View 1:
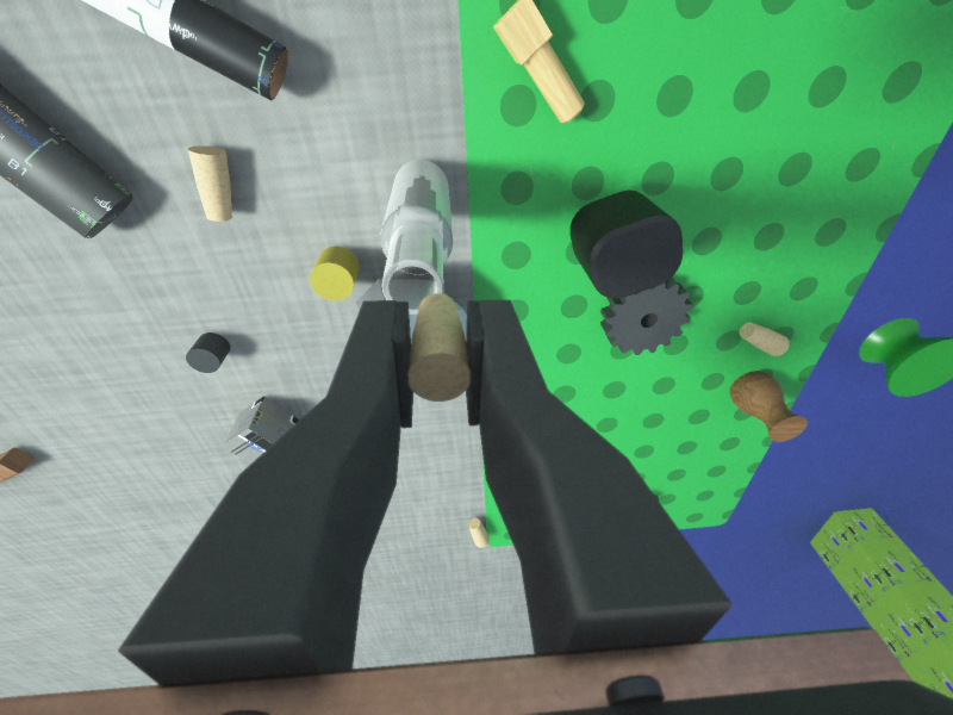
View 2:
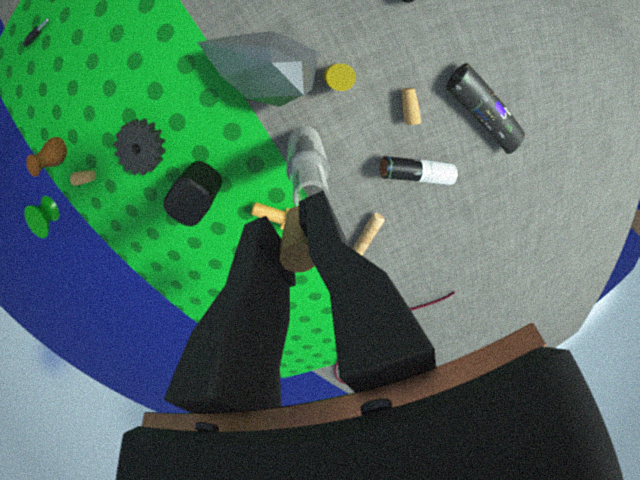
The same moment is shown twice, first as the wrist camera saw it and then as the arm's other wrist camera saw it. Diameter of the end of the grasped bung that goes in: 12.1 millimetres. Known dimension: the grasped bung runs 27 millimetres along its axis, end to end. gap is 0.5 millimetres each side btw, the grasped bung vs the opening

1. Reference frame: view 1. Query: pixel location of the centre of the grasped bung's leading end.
(438, 310)
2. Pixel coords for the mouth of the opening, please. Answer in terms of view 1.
(413, 288)
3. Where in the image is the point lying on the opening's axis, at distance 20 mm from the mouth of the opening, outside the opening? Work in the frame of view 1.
(409, 329)
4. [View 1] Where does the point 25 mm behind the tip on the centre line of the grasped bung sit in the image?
(439, 372)
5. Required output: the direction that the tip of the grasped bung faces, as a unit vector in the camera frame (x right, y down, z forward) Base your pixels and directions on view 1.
[-0.08, -0.61, 0.79]
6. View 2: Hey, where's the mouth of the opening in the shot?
(311, 198)
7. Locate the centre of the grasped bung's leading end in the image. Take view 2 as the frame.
(297, 216)
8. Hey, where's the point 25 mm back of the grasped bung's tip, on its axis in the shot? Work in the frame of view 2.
(298, 255)
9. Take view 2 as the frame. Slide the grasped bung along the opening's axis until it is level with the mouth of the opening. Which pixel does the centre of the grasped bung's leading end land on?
(297, 203)
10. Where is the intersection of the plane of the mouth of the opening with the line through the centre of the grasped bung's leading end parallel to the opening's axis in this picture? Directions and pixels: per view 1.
(437, 289)
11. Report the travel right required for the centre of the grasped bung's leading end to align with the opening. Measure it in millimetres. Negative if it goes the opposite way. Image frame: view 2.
6
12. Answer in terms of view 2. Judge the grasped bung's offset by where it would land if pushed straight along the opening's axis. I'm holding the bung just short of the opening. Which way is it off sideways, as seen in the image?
Left.
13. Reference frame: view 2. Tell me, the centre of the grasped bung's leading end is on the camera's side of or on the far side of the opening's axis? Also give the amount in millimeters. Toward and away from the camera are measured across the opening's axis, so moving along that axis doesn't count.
far side, 2 mm
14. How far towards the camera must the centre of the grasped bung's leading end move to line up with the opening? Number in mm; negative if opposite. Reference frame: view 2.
2
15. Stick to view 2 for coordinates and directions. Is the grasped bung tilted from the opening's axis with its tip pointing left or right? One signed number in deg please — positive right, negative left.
0
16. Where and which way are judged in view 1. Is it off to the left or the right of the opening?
right
